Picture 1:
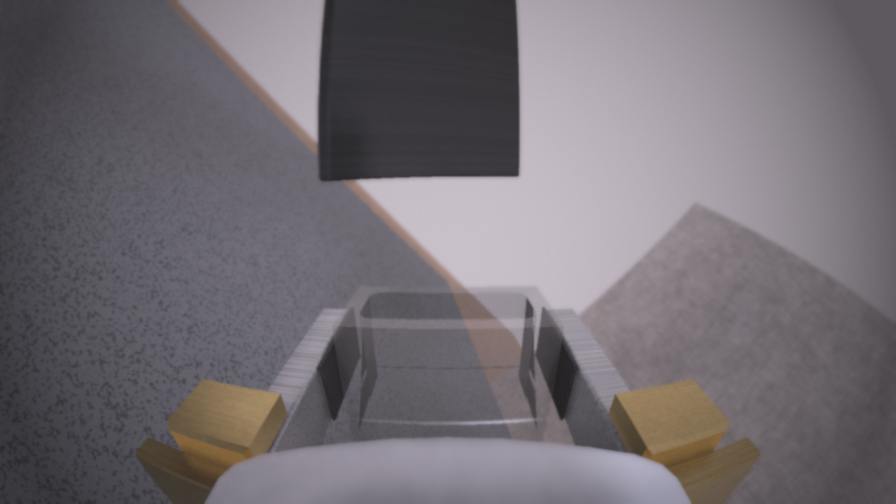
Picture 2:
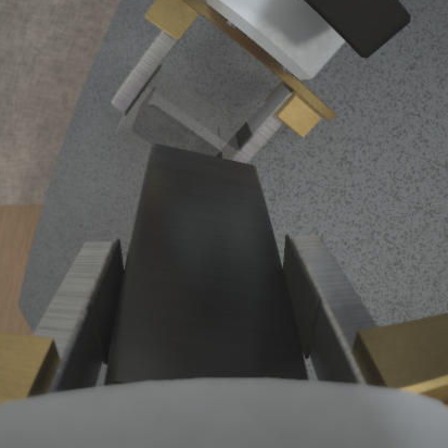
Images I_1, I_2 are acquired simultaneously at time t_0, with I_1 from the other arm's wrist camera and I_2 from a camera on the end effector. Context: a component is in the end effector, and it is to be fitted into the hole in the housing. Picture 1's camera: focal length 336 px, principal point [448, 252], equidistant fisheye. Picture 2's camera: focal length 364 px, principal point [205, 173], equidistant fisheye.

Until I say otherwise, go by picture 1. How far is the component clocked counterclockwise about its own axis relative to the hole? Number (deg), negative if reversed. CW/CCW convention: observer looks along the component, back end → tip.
24
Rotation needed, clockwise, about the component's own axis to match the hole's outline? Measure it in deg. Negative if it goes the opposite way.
24
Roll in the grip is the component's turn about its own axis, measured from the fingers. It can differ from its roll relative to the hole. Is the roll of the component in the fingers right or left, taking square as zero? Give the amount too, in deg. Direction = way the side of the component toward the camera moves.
16° left
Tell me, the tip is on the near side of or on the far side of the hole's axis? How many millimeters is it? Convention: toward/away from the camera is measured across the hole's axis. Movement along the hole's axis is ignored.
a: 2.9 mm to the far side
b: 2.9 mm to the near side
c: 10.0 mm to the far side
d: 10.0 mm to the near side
d
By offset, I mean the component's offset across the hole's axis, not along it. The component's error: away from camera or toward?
Toward the camera.
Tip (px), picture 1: [420, 176]
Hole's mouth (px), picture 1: [448, 305]
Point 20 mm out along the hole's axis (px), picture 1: [448, 235]
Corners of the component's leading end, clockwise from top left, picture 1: [318, 180], [488, 175], [523, 177], [320, 182]
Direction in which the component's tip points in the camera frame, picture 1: [0.00, 0.97, 0.25]
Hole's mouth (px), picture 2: [178, 141]
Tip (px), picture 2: [201, 170]
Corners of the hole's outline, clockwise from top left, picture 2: [150, 101], [225, 154], [203, 178], [129, 129]
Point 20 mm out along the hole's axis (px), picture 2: [176, 161]
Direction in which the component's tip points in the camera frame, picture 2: [-0.02, -0.52, 0.85]
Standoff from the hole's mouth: 35.8 mm
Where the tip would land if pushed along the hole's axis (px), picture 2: [200, 134]
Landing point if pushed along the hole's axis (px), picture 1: [423, 320]
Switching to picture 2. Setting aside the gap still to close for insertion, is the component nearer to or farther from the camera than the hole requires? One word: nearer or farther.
nearer
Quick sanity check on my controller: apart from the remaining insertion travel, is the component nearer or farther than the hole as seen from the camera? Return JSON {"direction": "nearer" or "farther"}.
{"direction": "nearer"}
